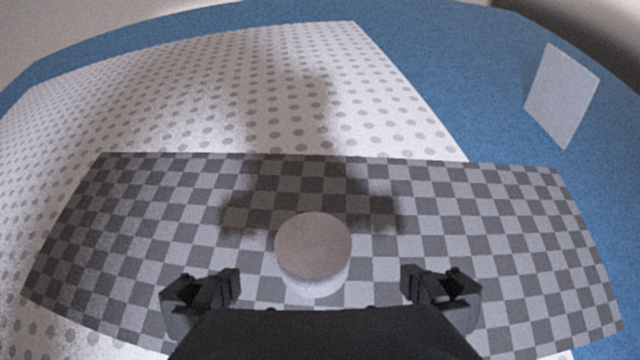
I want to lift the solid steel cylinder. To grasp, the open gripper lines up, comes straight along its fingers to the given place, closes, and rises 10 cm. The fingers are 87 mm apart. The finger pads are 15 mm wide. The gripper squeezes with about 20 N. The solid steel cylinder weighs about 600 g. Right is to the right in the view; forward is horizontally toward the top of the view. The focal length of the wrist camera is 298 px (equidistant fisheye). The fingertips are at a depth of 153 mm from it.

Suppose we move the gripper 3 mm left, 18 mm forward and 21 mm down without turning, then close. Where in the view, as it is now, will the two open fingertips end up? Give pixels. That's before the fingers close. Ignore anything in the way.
(247, 268) and (384, 266)

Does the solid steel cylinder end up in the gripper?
No.

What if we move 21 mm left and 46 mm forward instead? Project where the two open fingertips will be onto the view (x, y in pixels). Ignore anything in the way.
(220, 214) and (356, 212)

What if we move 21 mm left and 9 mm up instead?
(199, 270) and (363, 271)

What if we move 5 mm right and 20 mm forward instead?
(254, 250) and (403, 246)

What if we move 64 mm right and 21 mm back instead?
(360, 318) and (507, 297)
